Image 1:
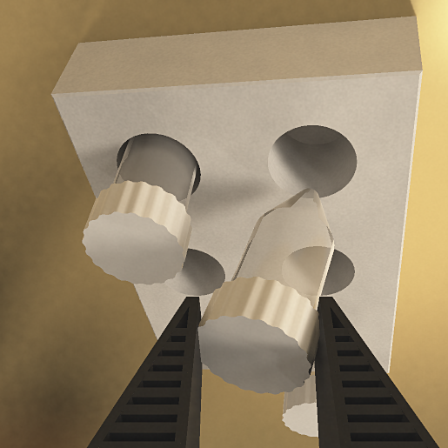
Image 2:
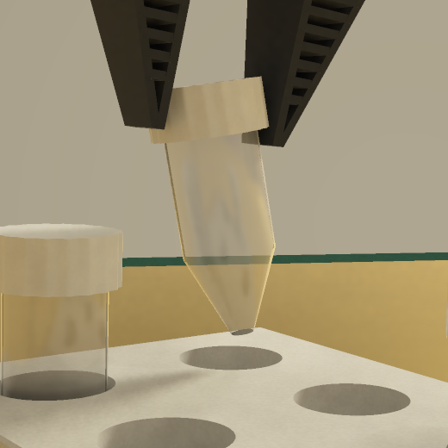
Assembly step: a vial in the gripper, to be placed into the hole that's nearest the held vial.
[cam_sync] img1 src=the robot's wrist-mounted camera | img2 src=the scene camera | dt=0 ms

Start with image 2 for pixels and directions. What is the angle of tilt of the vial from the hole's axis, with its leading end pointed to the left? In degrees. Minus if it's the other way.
-10

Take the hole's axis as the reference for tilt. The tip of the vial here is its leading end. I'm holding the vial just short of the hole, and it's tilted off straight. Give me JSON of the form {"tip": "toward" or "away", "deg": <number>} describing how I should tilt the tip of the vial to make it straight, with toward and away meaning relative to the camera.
{"tip": "toward", "deg": 2}

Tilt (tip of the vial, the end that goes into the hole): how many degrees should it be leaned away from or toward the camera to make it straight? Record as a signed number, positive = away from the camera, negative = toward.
-2°

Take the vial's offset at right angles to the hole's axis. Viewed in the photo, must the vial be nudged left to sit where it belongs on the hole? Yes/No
Yes

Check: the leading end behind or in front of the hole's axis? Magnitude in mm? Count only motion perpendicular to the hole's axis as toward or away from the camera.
in front, 4.4 mm

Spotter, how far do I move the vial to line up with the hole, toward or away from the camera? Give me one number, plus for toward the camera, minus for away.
-4.4 mm
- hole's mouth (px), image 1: (311, 164)
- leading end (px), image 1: (309, 196)
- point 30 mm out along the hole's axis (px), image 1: (305, 246)
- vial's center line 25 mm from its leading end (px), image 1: (286, 260)
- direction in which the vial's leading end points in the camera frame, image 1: [0.28, -0.74, 0.61]
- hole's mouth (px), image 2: (230, 357)
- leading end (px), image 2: (242, 332)
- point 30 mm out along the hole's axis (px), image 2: (234, 224)
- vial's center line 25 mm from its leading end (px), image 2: (224, 221)
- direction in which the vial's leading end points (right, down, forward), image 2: [0.13, 0.98, 0.16]
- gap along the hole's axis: 6.7 mm
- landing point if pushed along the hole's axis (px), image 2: (241, 362)
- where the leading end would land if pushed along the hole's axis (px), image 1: (310, 179)

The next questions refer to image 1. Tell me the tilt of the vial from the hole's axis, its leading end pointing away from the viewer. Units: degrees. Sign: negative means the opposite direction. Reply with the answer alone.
3

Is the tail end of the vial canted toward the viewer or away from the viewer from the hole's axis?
toward

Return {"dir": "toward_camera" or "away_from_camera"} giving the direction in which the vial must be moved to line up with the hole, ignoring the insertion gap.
{"dir": "toward_camera"}

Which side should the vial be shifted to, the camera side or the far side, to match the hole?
The camera side, 5.0 mm.
